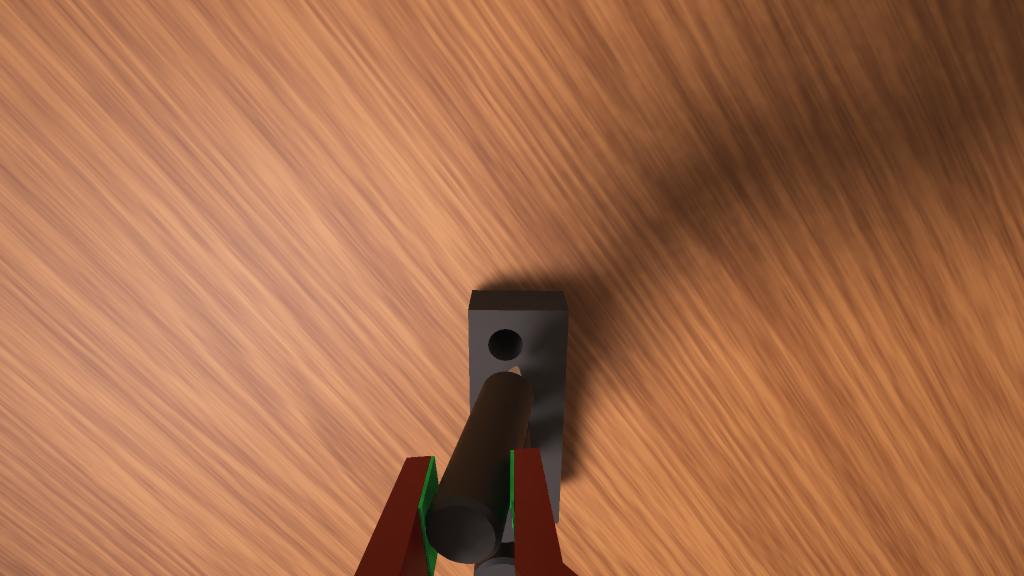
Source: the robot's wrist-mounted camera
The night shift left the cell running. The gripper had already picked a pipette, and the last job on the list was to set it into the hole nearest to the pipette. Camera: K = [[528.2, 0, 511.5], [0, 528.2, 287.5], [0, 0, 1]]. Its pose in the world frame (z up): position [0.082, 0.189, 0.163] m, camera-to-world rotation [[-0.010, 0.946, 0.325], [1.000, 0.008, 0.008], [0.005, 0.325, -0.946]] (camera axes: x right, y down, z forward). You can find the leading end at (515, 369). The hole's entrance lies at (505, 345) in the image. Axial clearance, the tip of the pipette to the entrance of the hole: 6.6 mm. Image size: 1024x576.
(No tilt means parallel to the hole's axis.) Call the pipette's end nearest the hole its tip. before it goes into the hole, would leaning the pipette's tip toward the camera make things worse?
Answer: no

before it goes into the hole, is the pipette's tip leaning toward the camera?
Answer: no

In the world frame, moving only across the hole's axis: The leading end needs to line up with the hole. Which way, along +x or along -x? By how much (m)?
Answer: -x, 0.0046 m

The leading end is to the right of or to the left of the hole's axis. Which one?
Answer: Right

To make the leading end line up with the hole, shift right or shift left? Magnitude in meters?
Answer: Left, 0.0031 m

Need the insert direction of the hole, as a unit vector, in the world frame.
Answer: [0.00, 0.00, -1.00]

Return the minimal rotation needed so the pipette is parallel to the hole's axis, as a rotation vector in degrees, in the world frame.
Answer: [-9, 3, 0]

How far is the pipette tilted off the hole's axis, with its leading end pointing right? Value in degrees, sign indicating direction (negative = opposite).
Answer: +9

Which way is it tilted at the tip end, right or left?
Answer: right

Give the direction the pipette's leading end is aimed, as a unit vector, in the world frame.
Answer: [0.05, 0.15, -0.99]

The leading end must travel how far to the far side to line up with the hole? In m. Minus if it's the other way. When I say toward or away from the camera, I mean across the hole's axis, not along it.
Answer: -0.0047

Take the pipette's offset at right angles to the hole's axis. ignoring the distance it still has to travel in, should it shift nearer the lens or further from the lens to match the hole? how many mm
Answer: nearer the lens, 4.7 mm

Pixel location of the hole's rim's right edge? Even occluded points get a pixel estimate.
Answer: (522, 344)

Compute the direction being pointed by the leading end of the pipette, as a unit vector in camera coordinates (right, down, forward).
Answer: [0.15, -0.28, 0.95]

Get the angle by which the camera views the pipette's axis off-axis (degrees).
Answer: 26°

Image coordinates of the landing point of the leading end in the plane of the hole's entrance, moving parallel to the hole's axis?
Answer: (515, 359)

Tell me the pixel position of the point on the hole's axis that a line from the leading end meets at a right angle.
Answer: (505, 354)
